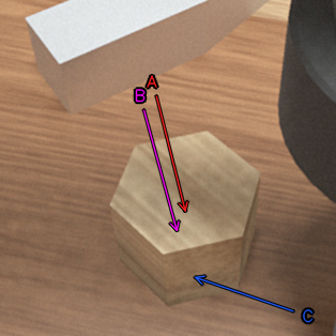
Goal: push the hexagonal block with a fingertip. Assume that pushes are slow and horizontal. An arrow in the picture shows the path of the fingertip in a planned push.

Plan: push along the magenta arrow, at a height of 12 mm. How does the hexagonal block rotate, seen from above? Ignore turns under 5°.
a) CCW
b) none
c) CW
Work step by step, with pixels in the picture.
The push goes from (143, 110) to (176, 230).
In the picture, it goes mostly down.
The center of mass is at (187, 218). Projected to the push's height, it's at (187, 228).
The push's line passes left of the center of mass.
Pushing down, left of the center of mass, turns it counterclockwise.
Answer: a
